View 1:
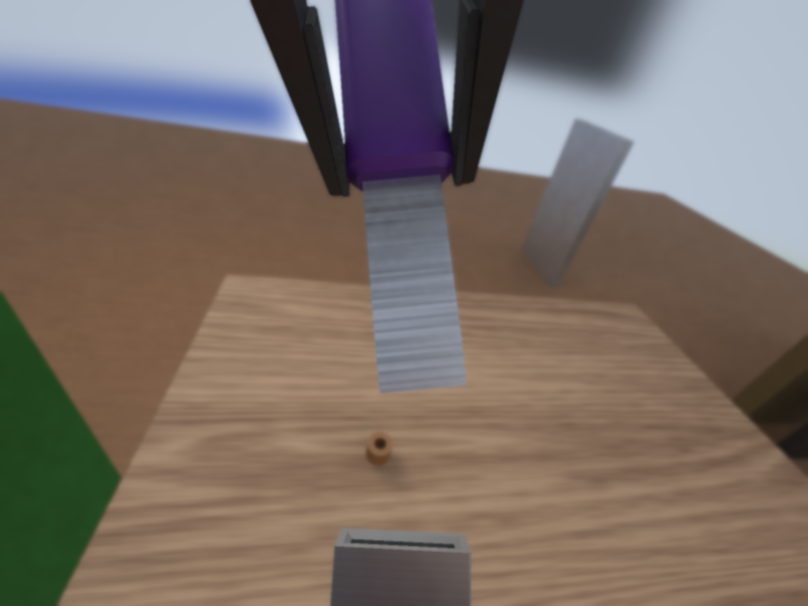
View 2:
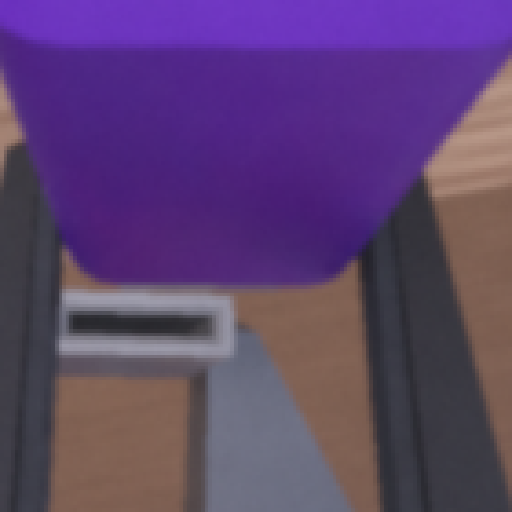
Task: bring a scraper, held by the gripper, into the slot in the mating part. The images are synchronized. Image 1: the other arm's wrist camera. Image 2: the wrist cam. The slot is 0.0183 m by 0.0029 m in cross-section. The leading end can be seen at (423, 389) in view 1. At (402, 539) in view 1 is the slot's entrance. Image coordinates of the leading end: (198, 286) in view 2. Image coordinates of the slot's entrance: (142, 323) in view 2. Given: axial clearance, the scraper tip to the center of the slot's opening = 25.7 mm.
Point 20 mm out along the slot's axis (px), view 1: (407, 420)
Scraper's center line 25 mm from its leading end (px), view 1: (410, 266)
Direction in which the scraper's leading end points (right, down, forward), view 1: [0.10, 0.97, -0.20]
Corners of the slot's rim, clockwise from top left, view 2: (68, 309), (215, 313), (215, 337), (67, 333)
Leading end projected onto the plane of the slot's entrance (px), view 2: (165, 315)
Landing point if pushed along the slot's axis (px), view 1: (419, 537)
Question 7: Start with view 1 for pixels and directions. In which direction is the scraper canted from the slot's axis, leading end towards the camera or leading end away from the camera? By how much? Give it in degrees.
0.6° away
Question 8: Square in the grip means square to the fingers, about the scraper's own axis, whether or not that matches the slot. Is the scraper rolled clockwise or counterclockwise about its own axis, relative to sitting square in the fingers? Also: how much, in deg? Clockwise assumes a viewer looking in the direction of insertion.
0.0°
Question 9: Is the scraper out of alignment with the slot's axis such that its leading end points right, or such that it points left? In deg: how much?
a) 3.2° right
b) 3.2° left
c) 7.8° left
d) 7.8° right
d
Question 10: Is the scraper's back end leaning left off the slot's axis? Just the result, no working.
Yes
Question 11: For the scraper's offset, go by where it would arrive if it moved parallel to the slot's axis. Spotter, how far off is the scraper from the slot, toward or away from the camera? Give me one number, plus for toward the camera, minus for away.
-1 mm
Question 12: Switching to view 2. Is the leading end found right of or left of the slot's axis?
Right
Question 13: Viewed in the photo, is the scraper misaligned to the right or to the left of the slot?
Right
